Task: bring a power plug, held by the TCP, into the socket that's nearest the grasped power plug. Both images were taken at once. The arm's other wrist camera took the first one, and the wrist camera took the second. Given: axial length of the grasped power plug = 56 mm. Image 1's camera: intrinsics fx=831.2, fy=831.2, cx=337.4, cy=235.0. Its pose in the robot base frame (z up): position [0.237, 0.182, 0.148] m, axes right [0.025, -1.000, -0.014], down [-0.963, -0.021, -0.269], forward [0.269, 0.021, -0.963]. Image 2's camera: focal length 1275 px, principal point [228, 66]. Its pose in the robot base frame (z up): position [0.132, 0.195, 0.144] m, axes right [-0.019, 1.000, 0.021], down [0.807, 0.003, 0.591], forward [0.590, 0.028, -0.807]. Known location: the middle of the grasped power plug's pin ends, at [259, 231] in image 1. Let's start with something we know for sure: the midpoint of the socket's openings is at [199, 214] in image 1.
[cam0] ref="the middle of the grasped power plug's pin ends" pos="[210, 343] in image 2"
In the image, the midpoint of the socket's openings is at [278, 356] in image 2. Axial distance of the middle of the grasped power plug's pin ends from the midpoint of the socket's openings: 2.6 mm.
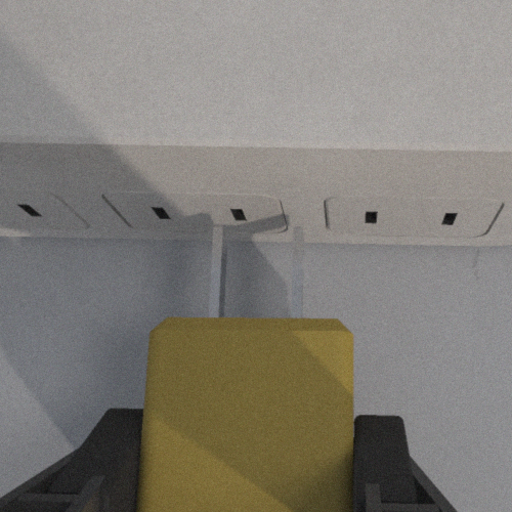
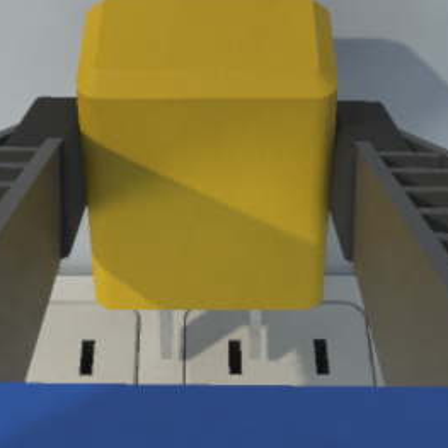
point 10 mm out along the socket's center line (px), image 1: [195, 273]
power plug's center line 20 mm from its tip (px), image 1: [255, 353]
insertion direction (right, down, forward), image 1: [0.03, -0.96, 0.27]
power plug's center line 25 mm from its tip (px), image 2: [209, 220]
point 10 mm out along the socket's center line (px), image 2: [281, 309]
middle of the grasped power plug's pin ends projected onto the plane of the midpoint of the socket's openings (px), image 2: [210, 355]
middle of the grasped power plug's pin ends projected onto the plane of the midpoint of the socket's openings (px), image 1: [260, 215]
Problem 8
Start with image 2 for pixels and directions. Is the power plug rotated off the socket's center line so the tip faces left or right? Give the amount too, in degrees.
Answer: 1 degree right
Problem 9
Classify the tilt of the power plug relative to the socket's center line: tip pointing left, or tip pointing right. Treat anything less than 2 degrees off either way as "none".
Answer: none
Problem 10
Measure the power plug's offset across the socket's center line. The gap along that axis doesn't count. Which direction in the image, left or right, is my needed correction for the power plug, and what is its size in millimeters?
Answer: Right, 9.9 mm
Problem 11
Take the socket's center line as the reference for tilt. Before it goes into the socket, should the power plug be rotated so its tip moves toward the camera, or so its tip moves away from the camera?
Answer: It should be rotated so its tip moves toward the camera.
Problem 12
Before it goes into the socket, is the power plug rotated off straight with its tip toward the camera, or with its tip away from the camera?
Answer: It's rotated with its tip away from the camera.
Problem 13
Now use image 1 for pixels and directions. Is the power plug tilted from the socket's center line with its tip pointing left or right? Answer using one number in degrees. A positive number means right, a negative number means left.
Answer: -1
